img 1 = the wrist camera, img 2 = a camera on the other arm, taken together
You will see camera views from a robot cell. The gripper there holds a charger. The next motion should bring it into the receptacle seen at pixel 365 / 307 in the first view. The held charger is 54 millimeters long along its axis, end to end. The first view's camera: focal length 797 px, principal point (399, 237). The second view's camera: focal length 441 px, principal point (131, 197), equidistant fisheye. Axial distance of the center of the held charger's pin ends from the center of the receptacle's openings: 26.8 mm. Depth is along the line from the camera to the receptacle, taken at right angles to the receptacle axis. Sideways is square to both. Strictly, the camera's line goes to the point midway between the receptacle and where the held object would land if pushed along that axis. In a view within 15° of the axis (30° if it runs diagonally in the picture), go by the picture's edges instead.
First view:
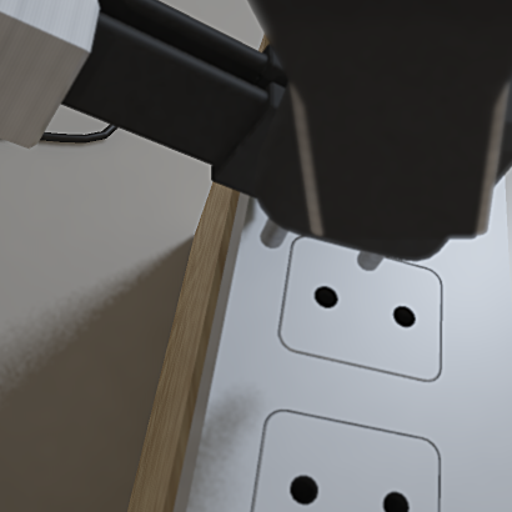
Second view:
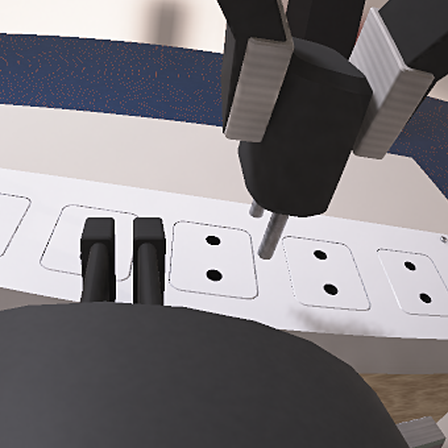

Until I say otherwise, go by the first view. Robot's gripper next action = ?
Swing the charger's upper end 2° further from the camera, pivoting on its leading end. Shift the charger 14.3 mm to the right and 14.5 mm further from the camera. Then slide it straight in.
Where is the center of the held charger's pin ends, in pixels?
(319, 251)
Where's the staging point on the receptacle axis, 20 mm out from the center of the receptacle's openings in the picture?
(399, 261)
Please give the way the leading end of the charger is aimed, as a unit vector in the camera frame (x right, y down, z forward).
[-0.38, 0.51, 0.77]
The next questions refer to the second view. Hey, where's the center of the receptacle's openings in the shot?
(213, 257)
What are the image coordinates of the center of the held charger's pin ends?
(259, 234)
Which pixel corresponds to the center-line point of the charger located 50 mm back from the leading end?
(314, 69)
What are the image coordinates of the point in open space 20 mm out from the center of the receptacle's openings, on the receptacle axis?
(225, 212)
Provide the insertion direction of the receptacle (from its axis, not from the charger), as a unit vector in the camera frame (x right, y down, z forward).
[-0.09, 0.82, 0.56]
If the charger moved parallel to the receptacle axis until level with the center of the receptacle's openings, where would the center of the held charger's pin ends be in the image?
(237, 297)
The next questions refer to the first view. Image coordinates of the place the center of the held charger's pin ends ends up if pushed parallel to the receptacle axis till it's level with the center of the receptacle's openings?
(281, 317)
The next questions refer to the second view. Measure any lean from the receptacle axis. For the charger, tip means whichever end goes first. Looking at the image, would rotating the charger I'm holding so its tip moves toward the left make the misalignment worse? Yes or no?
Yes
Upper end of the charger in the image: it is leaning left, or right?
right
